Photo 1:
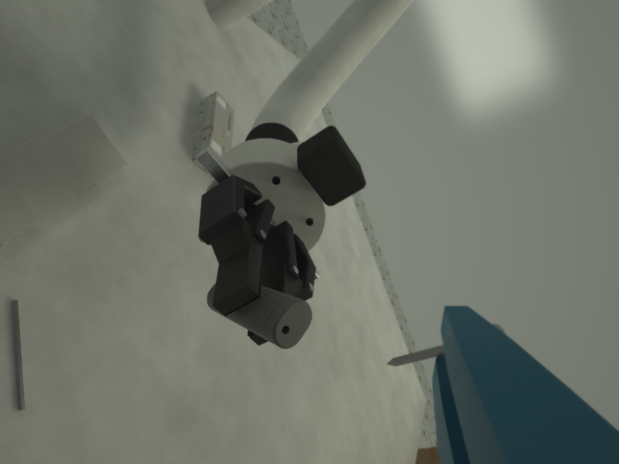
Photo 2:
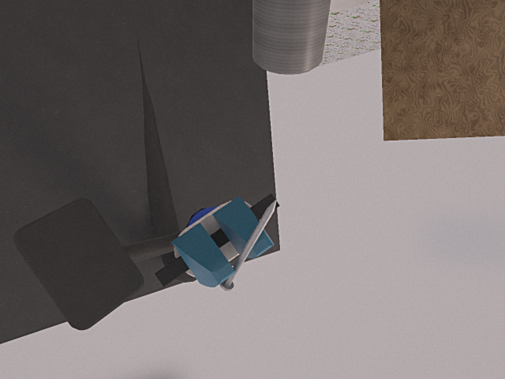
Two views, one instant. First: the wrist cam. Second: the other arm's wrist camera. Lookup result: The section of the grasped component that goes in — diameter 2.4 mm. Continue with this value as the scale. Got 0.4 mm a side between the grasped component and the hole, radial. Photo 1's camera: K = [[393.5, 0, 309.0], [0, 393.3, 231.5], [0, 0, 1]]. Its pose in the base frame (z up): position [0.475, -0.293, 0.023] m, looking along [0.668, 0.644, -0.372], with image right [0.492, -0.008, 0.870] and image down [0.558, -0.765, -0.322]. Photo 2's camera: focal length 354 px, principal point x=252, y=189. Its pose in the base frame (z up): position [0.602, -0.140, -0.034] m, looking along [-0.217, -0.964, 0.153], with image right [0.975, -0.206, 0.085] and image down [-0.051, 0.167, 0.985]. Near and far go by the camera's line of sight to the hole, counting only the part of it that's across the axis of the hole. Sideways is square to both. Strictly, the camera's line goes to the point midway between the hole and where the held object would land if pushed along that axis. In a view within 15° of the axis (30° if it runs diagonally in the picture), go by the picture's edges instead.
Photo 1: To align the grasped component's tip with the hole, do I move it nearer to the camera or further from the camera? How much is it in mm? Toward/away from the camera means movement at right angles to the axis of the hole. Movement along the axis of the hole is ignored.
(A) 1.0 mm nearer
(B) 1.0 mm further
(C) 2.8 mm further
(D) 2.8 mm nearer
D
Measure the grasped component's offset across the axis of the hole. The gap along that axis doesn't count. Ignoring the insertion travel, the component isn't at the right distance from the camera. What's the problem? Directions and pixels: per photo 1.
It's too far from the camera.
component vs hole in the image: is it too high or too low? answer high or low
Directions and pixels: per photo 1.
high
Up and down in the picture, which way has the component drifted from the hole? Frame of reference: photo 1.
Up
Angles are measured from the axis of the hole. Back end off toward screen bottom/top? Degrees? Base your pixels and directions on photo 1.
Toward screen top, 21.1°
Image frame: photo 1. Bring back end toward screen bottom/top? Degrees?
Toward screen bottom, 21.1°
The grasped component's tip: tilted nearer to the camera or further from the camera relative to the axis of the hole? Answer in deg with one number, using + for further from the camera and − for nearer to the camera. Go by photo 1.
21.8
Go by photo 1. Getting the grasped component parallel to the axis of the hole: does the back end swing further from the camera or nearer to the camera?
further
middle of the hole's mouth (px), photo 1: x=285, y=330
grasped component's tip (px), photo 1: x=387, y=364
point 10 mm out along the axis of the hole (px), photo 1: x=301, y=337
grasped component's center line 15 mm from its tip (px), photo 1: x=421, y=355
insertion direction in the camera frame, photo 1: [-0.61, -0.07, 0.79]
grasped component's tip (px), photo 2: x=276, y=200
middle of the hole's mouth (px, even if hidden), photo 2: x=277, y=47
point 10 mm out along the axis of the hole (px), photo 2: x=275, y=86
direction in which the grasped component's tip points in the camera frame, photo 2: [0.43, -0.79, -0.43]
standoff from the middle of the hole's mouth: 46.9 mm
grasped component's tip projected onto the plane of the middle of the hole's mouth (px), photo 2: x=286, y=55
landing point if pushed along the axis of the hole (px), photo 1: x=295, y=323
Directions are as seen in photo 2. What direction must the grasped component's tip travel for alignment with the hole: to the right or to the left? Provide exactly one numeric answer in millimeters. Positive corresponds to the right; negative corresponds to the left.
-2.1
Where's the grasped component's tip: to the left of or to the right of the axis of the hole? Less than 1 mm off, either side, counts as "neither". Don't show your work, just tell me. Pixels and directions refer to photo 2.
right
